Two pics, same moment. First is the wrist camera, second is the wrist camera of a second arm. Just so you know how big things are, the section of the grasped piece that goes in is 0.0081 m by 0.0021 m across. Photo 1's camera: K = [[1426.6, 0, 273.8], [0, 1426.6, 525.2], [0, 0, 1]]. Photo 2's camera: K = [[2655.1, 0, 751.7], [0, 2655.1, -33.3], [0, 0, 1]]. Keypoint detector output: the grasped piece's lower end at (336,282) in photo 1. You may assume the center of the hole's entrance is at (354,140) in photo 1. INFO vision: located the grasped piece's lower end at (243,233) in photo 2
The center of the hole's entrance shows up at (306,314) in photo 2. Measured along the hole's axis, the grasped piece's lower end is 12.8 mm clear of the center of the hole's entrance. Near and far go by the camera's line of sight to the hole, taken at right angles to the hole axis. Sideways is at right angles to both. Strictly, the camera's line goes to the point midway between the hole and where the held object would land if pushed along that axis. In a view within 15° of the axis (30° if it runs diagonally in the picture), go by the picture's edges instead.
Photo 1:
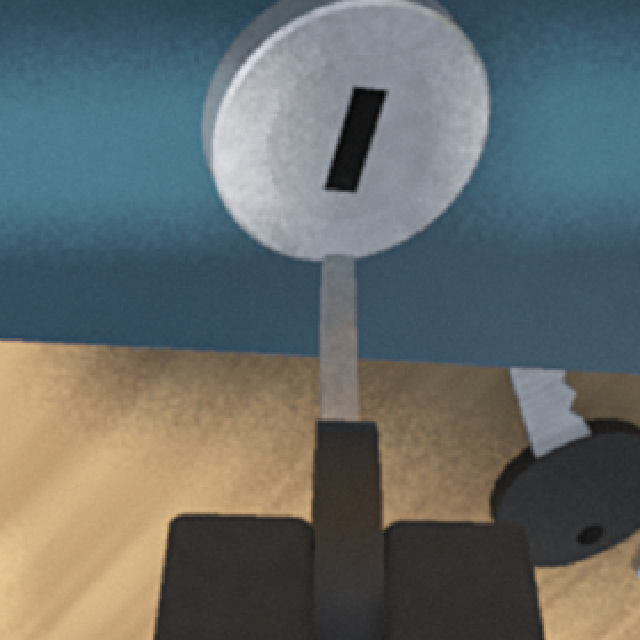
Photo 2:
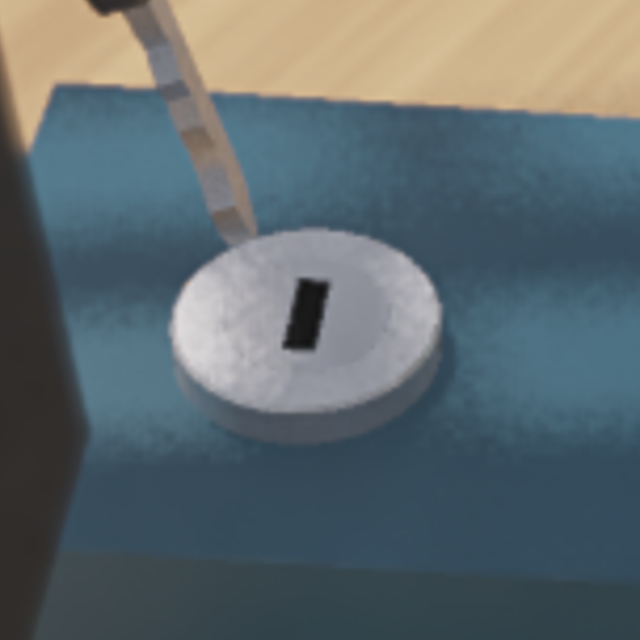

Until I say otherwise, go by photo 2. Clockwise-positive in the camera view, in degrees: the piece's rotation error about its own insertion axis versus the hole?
-13°
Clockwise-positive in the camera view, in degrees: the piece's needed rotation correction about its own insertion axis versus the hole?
13°
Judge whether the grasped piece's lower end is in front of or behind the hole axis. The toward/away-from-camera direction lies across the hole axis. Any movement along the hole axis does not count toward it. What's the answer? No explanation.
in front
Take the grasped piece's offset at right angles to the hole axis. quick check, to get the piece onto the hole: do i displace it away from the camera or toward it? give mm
away from the camera, 3.8 mm
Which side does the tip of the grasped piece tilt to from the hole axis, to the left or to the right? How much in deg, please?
right, 16 deg
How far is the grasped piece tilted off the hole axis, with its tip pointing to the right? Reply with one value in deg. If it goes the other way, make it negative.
16
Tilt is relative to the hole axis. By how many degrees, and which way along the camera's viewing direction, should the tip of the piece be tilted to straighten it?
3° away from the camera
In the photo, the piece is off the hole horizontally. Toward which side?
The left side
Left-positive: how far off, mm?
4.8 mm
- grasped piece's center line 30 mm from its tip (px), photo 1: (337,561)
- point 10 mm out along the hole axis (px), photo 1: (393,209)
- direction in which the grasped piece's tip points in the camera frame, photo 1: [0.03, -0.65, 0.76]
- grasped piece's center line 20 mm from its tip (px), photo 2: (158,36)
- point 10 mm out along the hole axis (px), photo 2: (303,224)
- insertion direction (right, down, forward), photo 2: [-0.07, 0.81, 0.58]
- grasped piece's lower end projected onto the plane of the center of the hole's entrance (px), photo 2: (250,350)
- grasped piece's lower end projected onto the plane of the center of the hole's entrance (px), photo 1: (292,189)
